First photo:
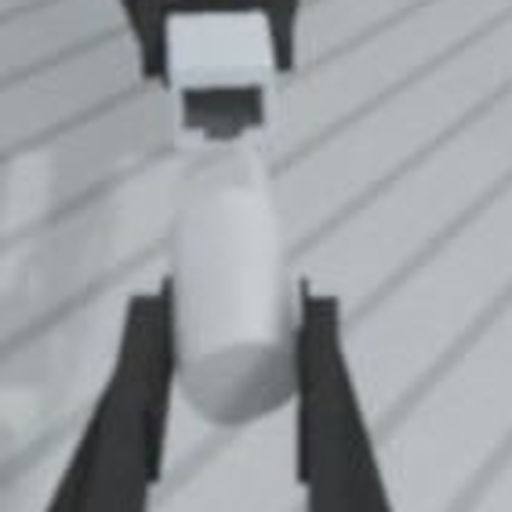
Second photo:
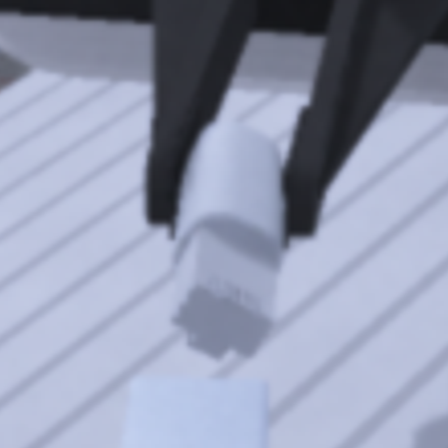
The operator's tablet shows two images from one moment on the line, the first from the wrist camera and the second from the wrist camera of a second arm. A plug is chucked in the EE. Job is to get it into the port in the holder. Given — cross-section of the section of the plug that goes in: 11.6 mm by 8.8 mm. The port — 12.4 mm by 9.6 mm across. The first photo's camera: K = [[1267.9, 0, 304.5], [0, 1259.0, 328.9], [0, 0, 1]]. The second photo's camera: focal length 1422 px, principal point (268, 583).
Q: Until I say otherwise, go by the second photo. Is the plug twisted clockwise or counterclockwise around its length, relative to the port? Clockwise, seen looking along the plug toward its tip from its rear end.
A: Counterclockwise
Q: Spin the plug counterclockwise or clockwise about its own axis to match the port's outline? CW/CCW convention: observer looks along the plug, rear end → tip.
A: Clockwise
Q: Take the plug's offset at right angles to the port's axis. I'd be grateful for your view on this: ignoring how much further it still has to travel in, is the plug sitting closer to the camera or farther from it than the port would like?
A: closer
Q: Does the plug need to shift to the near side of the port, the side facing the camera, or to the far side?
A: far
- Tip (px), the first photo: (219, 169)
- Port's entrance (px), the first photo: (223, 107)
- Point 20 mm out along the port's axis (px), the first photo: (231, 180)
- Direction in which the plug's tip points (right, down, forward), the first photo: [-0.10, -0.65, 0.75]
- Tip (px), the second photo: (222, 322)
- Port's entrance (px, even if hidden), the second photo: (201, 430)
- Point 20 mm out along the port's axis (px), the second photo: (209, 336)
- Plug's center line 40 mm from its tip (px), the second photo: (234, 176)
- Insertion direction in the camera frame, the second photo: [-0.02, 0.68, -0.74]
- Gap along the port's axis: 20 mm
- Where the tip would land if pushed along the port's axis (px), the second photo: (215, 415)
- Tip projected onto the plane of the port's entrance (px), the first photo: (212, 96)
